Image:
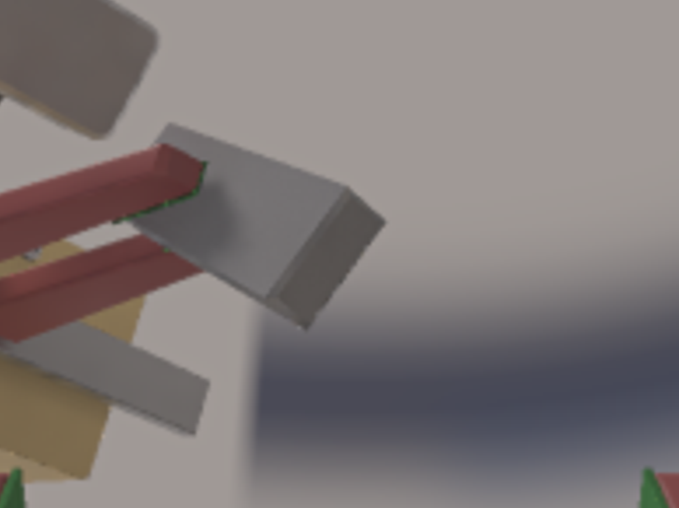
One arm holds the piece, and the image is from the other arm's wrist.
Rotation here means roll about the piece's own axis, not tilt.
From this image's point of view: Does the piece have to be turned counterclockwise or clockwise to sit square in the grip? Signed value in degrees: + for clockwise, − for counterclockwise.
-10
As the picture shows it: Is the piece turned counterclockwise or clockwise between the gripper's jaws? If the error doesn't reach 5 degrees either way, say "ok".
clockwise
